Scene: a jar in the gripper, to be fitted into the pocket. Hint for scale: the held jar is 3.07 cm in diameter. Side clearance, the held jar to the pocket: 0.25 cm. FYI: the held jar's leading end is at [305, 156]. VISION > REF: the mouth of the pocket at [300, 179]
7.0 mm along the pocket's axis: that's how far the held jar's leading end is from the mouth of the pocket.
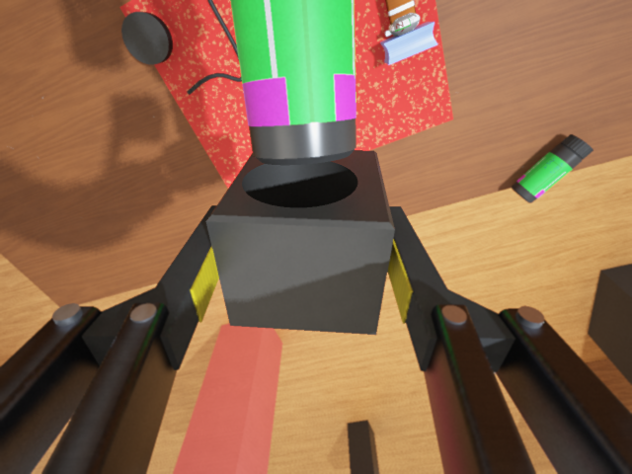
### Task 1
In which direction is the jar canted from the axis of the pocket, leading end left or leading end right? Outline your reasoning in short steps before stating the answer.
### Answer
Leading end at [305, 156]
30 mm back along its center line: [295, 41]
If it were straight, that would be at [303, 39]
The difference has a component of 7.6 px left
At about 3.93 px/mm, that's 7.6 / 3.93 = 1.9 mm
Its tail end leans asin(1.9 / 30) = 4° that way, so its leading end points right
Answer: Right
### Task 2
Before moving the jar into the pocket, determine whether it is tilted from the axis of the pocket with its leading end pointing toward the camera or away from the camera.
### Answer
Toward
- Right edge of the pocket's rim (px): [357, 178]
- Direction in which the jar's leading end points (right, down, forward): [0.07, 0.92, 0.38]
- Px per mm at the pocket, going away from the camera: 1.4
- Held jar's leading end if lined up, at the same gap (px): [299, 157]
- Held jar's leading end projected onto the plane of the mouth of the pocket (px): [305, 178]
